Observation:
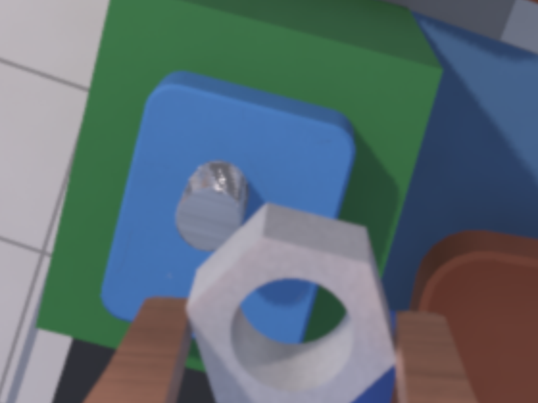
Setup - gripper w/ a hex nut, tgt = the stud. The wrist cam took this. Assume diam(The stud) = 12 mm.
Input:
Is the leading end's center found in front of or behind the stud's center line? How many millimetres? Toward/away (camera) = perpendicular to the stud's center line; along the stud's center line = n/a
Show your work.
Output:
Leading end at (294, 292), stud at (207, 220)
Gap along the axis ≈ 64.6 mm
Pushed straight on, it lands at (307, 144)
Its miss has a component of 97.0 px toward the viewer
Scale that way ≈ 5.54 px/mm
Offset = 97.0 / 5.54 = 17.5 mm
So: In front, 17.5 mm
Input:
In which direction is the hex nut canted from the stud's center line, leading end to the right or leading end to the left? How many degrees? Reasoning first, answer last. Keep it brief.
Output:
Leading end at (294, 292)
10 mm back along its center line: (292, 334)
If it were straight, that would be at (291, 330)
The difference has a component of 1.7 px to the right
At about 9.79 px/mm, that's 1.7 / 9.79 = 0.2 mm
Its rear end leans asin(0.2 / 10) = 1° that way, so its leading end points to the left
So: Left, 1°
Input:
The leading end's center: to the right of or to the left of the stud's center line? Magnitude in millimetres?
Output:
Right, 13.7 mm
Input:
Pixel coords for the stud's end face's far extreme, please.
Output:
(201, 250)
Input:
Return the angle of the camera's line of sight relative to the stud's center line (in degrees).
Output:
20°
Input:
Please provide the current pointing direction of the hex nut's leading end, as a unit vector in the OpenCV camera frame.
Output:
[0.03, -0.23, 0.97]
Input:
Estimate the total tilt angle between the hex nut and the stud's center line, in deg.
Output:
2°
